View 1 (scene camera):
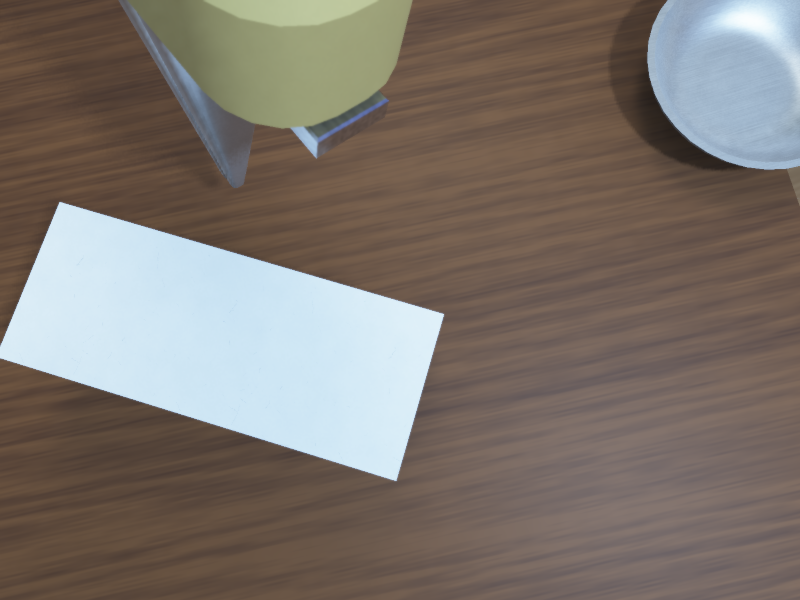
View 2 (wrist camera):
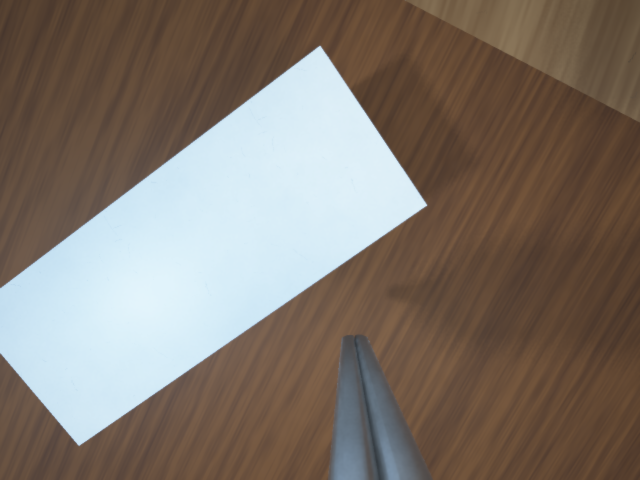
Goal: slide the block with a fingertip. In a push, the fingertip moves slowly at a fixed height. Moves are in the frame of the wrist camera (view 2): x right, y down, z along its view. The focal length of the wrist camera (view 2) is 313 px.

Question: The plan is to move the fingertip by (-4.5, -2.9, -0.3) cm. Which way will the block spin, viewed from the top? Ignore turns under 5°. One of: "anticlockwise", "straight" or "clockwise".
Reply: straight
